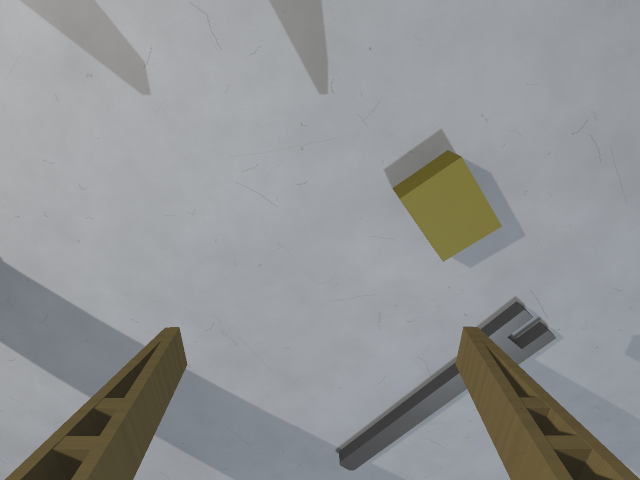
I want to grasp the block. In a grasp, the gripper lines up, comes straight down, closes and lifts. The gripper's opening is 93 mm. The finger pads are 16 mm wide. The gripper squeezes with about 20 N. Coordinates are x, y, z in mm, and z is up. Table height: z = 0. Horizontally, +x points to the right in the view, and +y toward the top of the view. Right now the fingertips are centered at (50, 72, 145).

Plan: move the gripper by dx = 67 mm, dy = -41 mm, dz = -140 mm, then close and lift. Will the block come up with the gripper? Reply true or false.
false

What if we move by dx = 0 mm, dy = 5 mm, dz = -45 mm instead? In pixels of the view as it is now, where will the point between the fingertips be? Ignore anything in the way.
(320, 268)

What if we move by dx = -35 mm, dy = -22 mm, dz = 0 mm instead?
(224, 394)
